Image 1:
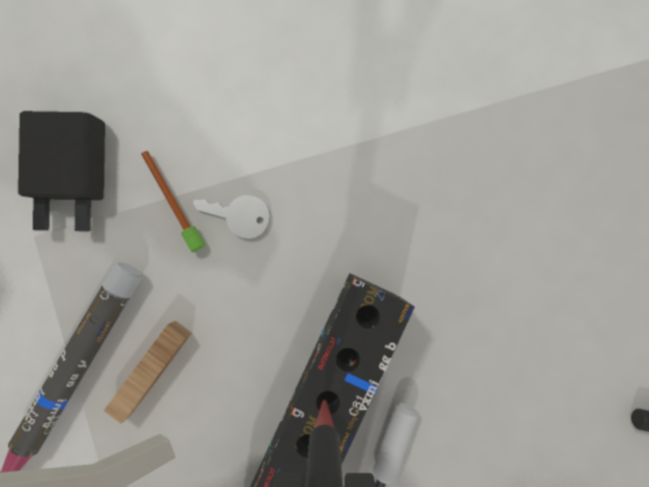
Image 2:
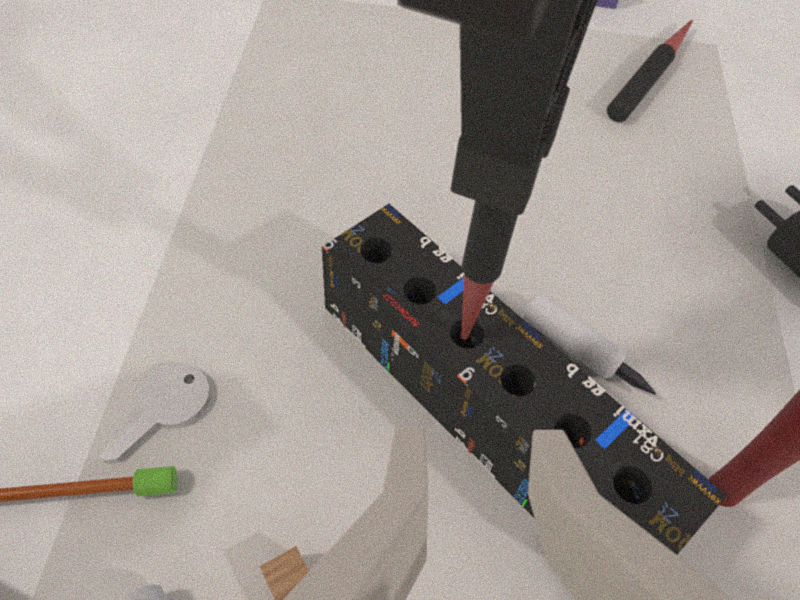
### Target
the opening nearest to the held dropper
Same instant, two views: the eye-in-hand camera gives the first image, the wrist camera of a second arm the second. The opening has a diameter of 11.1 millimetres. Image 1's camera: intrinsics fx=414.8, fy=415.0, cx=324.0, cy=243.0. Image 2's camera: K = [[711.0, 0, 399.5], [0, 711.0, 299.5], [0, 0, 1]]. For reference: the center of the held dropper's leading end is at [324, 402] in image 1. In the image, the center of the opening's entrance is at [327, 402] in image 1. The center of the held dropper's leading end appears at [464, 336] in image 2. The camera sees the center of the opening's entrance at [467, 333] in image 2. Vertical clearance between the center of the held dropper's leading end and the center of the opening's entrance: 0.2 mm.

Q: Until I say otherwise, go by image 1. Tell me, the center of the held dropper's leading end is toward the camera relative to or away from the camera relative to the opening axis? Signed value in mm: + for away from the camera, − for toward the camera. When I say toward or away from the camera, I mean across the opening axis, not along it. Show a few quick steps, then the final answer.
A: Image 1: leading end at [324, 402], opening at [327, 402]
Image 2: leading end at [464, 336], opening at [467, 333]
Let g be the gap along the axis, d the offset away from image 1's camera, and s the offset to the right in image 1
s ≈ -1.6 mm
In image 1 it looks -0.3 mm out along the axis: 0.36 g + 0.93 d + 0.01 s = -0.3
In image 2 it looks -1.2 mm out along the axis: 0.54 g - 0.1 d + 0.83 s = -1.2
Solving: g = 0.2 mm, d = -0.4 mm
Answer: -0.4
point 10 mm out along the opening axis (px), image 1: [328, 411]
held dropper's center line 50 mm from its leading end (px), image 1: [324, 458]
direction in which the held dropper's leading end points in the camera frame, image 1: [0.00, 0.00, 1.00]
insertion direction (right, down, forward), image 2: [-0.06, 0.56, 0.82]
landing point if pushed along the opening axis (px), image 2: [464, 337]
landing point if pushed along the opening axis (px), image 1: [324, 402]
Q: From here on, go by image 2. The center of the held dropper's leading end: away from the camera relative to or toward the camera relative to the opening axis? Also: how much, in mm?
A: toward, 1.5 mm
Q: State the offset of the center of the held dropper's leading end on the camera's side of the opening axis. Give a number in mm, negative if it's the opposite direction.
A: 1.5
